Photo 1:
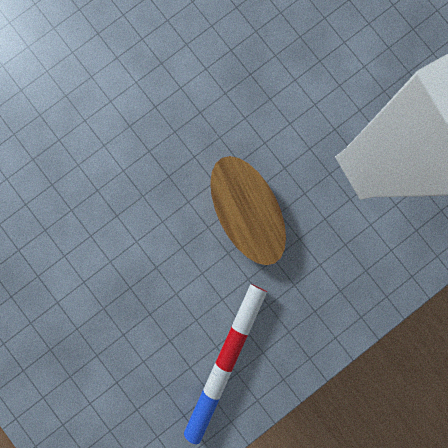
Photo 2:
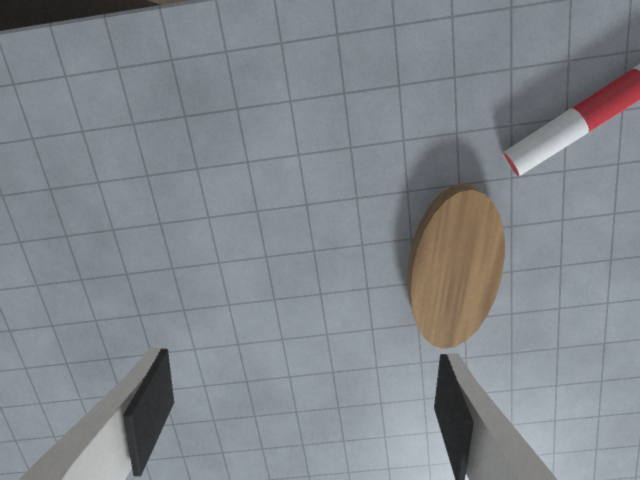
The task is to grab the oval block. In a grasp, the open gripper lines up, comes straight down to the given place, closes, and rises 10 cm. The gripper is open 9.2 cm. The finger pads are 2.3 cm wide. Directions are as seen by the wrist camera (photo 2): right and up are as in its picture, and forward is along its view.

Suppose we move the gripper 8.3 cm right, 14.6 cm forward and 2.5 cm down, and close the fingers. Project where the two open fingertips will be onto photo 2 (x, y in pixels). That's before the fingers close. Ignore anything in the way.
(368, 351) and (510, 353)

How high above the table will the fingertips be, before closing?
0.7 cm

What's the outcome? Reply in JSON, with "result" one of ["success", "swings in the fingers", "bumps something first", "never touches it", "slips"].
{"result": "slips"}
